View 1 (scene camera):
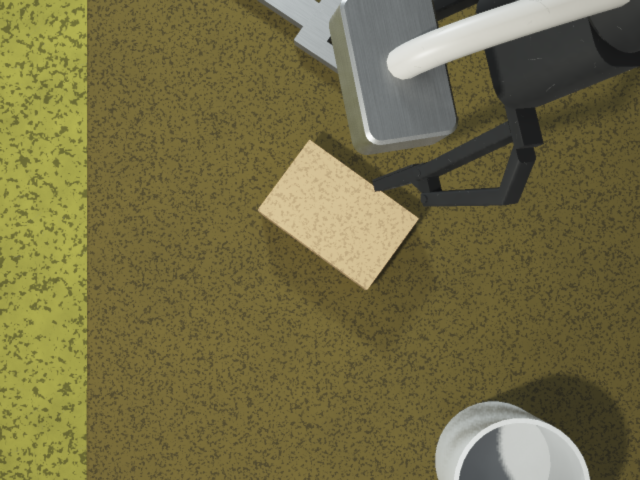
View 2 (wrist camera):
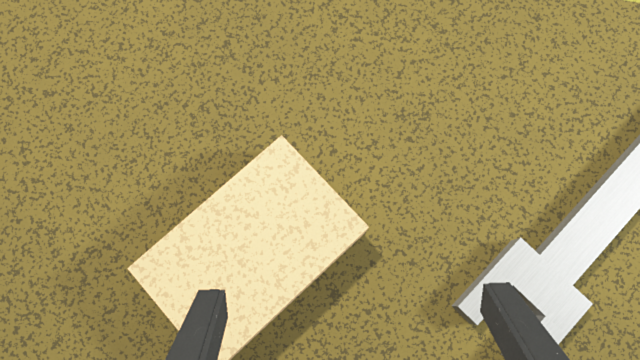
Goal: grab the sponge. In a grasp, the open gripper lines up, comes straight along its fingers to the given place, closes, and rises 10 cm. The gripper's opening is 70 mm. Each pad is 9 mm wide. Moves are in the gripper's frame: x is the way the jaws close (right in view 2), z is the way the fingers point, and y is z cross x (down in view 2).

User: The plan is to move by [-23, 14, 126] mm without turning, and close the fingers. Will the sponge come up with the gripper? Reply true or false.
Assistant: false

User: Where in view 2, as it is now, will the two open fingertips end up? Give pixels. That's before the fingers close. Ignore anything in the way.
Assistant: [224, 182] and [357, 179]

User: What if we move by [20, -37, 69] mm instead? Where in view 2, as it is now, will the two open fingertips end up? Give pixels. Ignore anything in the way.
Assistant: [300, 110] and [484, 106]

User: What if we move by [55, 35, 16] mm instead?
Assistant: [409, 357] and [618, 352]

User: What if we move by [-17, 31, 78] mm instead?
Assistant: [224, 258] and [380, 254]

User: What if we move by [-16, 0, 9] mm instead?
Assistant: [177, 286] and [418, 280]

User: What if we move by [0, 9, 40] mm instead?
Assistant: [247, 255] and [442, 251]

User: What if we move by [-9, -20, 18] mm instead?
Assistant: [201, 210] and [438, 205]
